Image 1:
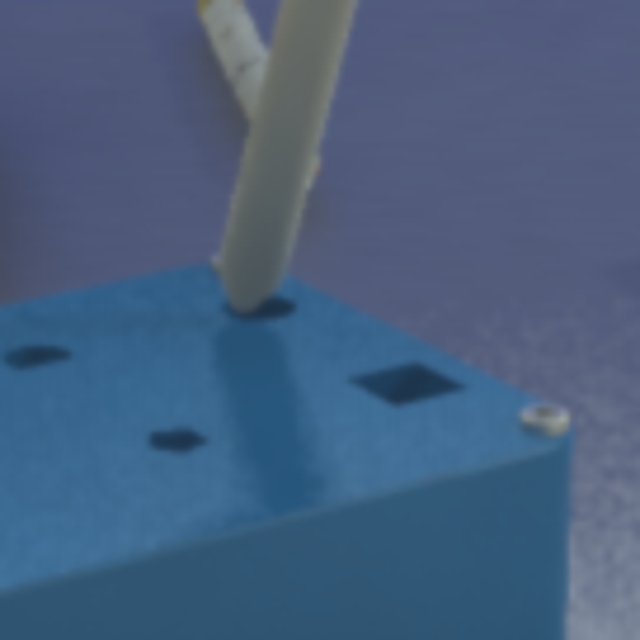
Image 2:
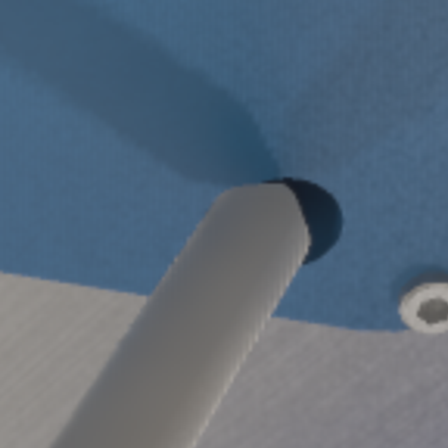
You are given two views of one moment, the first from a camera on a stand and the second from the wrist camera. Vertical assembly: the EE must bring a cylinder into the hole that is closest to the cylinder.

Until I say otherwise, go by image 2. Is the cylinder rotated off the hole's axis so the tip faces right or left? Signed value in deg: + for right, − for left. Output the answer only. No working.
21
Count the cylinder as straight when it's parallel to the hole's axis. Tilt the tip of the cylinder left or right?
Left
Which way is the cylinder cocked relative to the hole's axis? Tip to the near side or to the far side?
far side
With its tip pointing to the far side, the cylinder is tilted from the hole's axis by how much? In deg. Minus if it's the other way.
6
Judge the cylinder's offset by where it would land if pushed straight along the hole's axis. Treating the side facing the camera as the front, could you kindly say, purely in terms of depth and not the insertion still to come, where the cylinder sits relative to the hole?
In front of it
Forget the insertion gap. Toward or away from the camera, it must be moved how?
Away from the camera
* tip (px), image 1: [242, 303]
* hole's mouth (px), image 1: [259, 307]
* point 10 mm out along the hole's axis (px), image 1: [258, 233]
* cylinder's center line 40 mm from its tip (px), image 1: [308, 44]
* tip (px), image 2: [278, 199]
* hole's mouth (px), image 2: [285, 223]
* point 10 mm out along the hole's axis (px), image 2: [291, 298]
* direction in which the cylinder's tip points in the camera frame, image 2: [0.44, -0.52, 0.73]
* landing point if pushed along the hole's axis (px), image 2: [277, 187]
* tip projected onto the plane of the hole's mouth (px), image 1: [242, 316]
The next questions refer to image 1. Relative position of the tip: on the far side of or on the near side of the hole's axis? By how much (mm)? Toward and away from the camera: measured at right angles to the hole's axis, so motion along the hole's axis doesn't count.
near side, 3.3 mm
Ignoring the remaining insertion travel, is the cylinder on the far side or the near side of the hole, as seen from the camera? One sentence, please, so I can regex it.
It is on the near side.
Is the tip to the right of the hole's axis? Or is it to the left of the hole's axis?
left
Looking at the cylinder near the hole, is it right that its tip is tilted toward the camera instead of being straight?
No
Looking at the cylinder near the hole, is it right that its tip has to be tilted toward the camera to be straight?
Yes
